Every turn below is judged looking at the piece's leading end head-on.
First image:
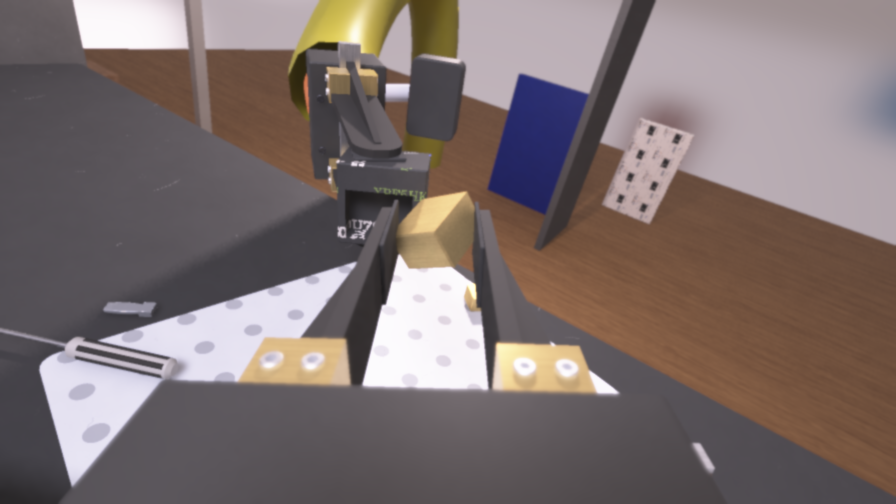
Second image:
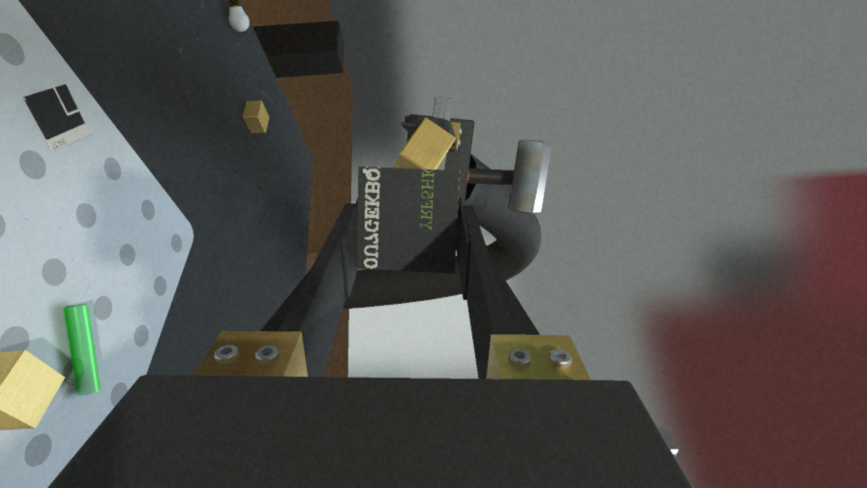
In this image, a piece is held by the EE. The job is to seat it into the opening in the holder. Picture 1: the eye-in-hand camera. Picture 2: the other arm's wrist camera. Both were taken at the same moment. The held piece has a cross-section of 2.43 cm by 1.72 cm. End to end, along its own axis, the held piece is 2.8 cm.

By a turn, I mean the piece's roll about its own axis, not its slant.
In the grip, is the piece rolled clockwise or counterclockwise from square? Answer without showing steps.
Clockwise

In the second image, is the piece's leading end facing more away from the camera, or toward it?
Toward

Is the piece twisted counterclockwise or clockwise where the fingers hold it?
Clockwise
